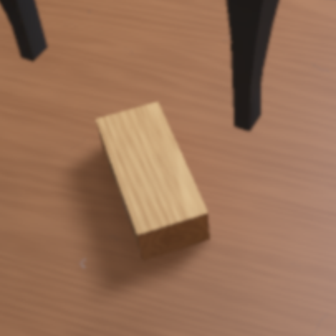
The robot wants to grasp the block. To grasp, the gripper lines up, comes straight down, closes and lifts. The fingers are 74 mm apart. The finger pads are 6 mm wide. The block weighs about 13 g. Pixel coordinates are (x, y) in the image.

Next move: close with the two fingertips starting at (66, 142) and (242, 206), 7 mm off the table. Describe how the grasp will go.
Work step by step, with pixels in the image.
Way in: clear.
The fingers overlap it by 8 mm from their tips.
Width at the pads: 43 mm
Once gripped, the pads press on it about 15° from head-on.
Weight: about 13 g
Center of mass: (150, 176), 3 mm horizontally from the middle of where it's gripped
The pads can hold that.
Answer: It's held firmly, and lifts cleanly.
